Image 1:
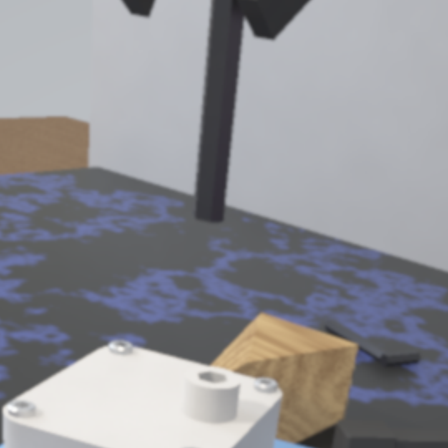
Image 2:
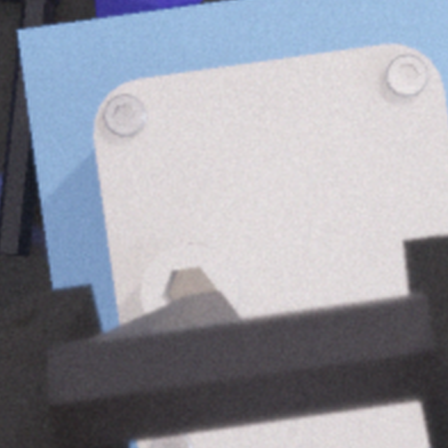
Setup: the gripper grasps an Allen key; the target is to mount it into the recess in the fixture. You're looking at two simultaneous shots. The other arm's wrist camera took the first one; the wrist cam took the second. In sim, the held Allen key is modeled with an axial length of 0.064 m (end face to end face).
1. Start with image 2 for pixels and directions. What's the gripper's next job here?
Move the Allen key 6 mm left and 1 mm up in the image. Then guide it straight in.
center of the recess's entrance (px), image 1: (212, 377)
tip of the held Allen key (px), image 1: (207, 219)
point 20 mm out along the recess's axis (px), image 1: (221, 298)
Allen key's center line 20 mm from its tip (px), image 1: (216, 126)
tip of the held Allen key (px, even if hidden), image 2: (208, 320)
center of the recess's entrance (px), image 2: (189, 292)
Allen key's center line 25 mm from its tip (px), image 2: (182, 340)
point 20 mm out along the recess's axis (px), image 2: (171, 300)
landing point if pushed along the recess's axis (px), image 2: (232, 302)
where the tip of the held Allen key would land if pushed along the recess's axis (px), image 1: (193, 368)
